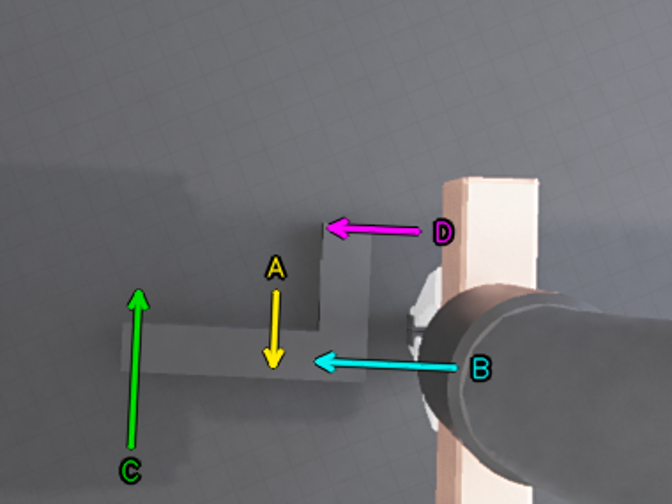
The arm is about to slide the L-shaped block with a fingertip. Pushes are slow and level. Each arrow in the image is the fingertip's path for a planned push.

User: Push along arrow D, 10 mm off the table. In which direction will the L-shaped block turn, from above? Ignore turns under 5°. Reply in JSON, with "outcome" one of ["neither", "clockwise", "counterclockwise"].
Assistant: {"outcome": "counterclockwise"}

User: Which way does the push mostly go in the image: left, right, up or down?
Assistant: left

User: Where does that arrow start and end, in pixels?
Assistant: From (417, 231) to (331, 227)
